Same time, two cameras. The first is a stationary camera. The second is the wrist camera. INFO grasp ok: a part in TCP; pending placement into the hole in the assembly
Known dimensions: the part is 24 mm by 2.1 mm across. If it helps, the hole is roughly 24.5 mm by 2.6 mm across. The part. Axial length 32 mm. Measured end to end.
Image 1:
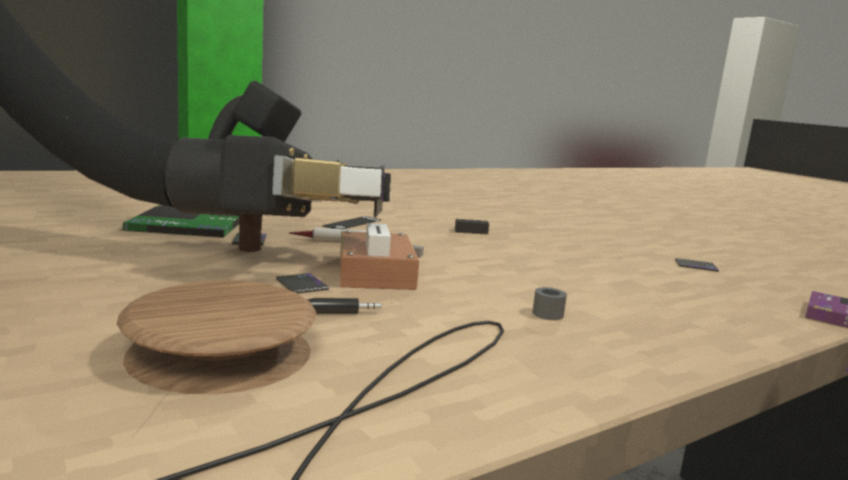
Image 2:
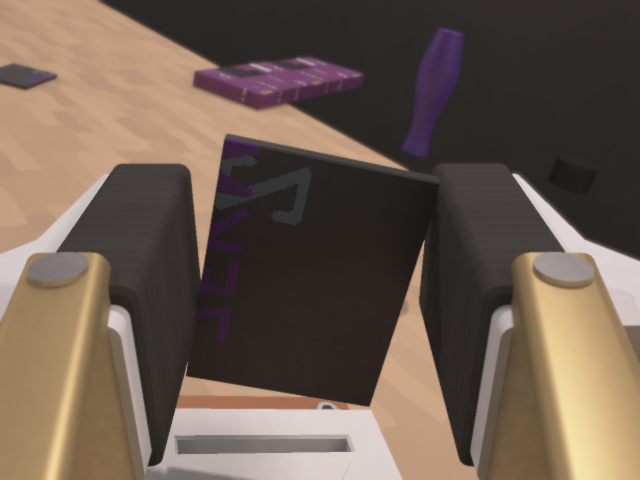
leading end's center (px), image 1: [377, 214]
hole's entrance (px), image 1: [378, 229]
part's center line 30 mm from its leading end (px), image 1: [380, 170]
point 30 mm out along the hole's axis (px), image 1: [381, 186]
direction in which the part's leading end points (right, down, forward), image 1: [-0.07, 0.97, 0.23]
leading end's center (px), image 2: [278, 387]
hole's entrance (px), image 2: [267, 443]
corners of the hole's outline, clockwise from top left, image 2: [177, 437], [347, 436], [352, 449], [178, 451]
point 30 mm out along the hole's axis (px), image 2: [315, 255]
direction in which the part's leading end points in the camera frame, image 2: [-0.21, 0.87, 0.44]
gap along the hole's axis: 10.7 mm
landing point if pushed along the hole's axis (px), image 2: [263, 448]
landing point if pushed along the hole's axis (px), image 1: [376, 229]

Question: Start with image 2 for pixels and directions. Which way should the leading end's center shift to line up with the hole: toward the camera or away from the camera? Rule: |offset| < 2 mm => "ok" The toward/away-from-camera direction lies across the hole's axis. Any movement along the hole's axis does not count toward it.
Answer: ok

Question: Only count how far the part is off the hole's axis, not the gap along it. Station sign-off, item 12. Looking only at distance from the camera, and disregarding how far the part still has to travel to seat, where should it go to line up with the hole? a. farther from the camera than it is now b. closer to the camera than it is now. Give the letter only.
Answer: a

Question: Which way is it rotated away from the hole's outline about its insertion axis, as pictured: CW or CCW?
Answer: CW

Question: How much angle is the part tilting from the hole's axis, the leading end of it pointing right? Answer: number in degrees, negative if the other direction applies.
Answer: 0

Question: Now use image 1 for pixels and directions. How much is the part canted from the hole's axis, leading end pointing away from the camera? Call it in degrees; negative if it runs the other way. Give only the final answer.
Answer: 0

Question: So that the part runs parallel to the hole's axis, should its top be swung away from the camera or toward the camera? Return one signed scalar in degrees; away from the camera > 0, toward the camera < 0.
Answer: 0

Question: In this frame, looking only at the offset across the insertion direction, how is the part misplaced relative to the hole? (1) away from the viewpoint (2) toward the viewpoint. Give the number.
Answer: 1
